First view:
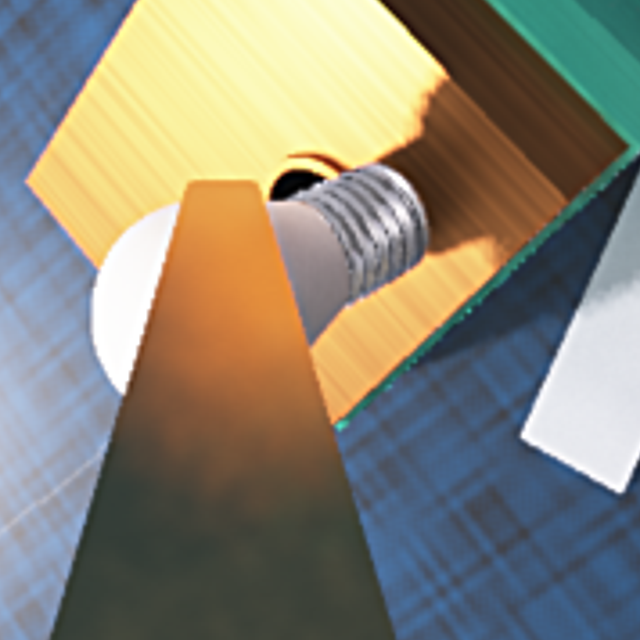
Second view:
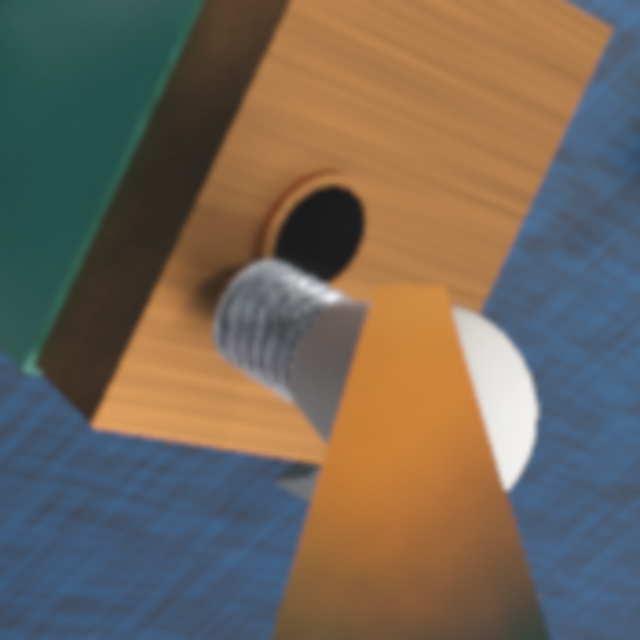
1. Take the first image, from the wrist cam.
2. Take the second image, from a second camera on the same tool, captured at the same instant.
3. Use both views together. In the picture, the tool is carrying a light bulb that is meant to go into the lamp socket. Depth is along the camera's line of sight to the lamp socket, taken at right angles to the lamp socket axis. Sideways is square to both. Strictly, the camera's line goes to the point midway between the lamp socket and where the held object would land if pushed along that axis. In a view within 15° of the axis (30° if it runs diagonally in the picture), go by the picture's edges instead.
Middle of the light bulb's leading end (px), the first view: [387, 216]
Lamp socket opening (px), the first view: [314, 221]
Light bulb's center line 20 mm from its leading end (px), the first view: [288, 268]
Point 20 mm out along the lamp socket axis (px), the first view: [231, 280]
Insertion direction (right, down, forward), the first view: [0.63, -0.29, 0.72]
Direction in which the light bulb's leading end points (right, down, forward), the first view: [0.74, -0.24, 0.63]
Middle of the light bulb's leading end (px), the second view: [252, 310]
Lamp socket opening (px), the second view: [320, 238]
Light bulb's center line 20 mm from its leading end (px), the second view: [347, 365]
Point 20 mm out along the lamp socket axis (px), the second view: [401, 292]
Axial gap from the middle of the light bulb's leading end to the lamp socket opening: 1 mm
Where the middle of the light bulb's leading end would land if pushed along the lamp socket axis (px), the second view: [247, 306]
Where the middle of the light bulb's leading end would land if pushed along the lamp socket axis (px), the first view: [392, 212]

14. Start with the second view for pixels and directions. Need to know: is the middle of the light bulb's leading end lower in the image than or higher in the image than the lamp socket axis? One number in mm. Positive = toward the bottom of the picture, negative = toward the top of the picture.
15

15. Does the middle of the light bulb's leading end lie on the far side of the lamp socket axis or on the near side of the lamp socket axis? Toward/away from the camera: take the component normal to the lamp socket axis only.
Near side

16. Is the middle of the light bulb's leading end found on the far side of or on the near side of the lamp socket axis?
Near side

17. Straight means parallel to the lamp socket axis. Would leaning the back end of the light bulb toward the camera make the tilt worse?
No

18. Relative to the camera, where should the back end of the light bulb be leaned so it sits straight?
Toward the camera

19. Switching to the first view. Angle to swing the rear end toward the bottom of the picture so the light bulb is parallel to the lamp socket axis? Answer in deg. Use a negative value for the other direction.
7.1

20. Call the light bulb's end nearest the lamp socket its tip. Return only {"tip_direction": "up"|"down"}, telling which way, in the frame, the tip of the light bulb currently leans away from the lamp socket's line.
{"tip_direction": "down"}
